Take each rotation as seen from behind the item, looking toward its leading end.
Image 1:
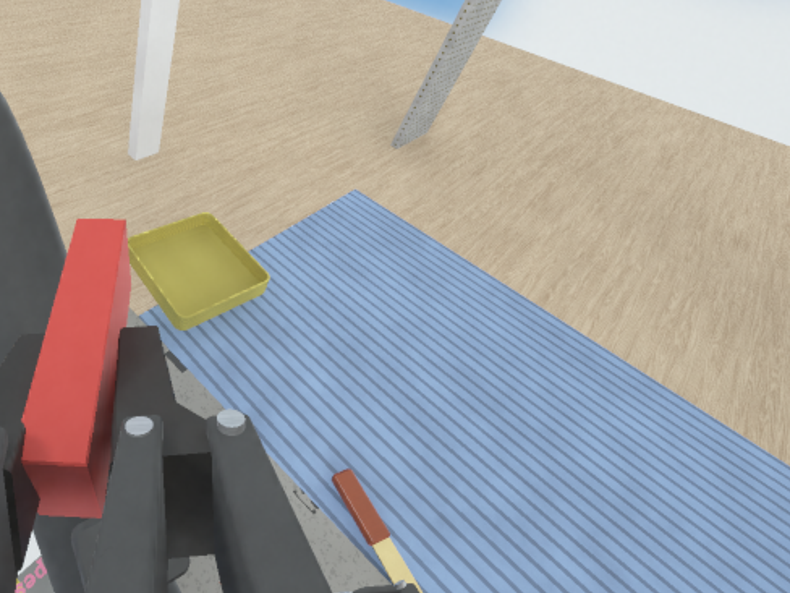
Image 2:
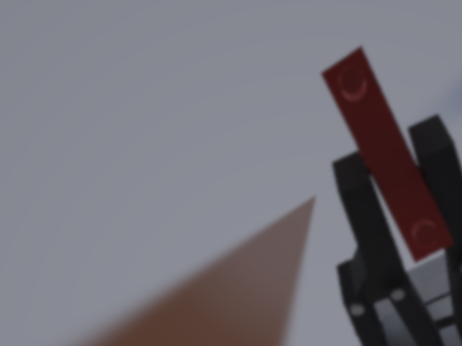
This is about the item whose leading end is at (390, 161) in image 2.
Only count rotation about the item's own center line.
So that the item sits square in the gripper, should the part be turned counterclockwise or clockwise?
counterclockwise

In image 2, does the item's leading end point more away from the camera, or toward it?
toward
